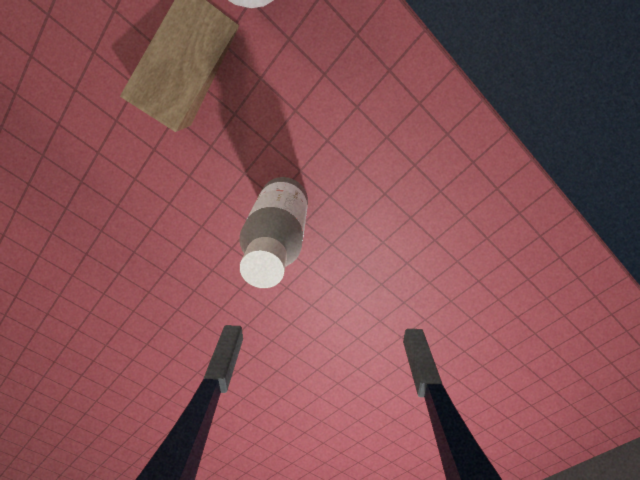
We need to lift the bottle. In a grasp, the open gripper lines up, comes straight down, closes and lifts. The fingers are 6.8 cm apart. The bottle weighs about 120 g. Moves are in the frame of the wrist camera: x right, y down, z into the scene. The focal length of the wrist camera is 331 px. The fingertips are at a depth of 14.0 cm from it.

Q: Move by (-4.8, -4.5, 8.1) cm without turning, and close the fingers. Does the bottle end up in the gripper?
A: No

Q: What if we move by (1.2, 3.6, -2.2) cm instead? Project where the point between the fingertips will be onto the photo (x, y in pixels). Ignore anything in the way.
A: (357, 452)

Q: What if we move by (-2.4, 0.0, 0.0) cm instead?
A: (265, 333)

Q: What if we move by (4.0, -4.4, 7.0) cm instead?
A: (384, 233)

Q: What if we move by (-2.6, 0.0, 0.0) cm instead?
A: (262, 333)

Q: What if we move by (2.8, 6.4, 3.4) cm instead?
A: (376, 438)

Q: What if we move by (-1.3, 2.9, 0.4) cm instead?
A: (293, 397)

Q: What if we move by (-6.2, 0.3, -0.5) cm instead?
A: (170, 345)

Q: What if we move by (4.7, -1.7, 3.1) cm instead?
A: (414, 284)
